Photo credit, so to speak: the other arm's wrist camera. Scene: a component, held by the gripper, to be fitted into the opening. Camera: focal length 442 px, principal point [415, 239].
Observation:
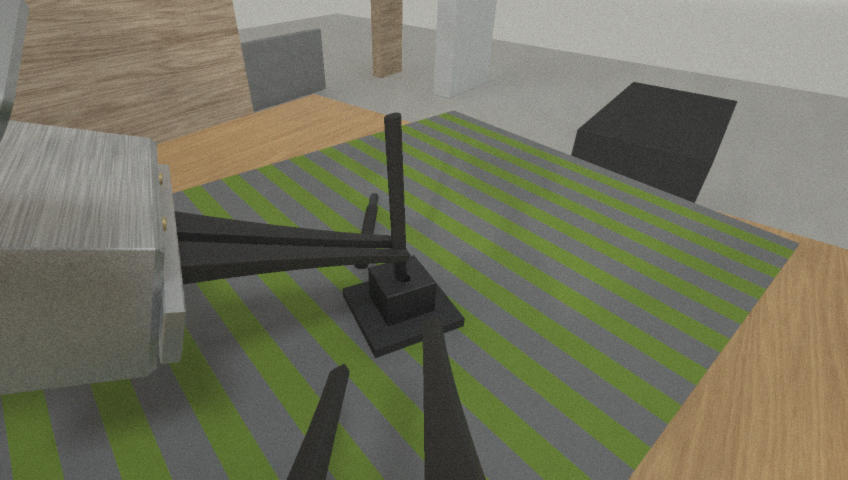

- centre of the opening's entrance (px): [404, 278]
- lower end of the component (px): [400, 277]
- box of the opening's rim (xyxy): [398, 274, 410, 282]
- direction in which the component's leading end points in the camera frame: [0.02, 0.80, 0.59]
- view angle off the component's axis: 49°
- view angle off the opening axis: 49°
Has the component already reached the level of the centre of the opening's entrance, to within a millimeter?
yes
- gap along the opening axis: 0.3 mm
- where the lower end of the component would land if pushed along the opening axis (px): [400, 277]
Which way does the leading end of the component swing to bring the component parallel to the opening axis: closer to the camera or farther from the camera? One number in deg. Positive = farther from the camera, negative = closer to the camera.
-1
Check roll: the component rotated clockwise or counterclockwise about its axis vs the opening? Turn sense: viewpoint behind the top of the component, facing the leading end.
counterclockwise
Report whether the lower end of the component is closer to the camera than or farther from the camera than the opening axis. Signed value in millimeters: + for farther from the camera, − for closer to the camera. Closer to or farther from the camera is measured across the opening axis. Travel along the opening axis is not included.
0.3
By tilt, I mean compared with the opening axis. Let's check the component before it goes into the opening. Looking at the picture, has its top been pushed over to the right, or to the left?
Left
